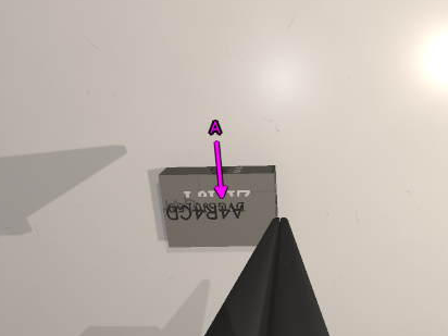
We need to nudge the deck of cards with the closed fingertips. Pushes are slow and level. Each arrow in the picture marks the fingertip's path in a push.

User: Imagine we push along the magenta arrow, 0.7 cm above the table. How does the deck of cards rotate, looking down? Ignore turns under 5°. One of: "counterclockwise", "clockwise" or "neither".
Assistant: neither
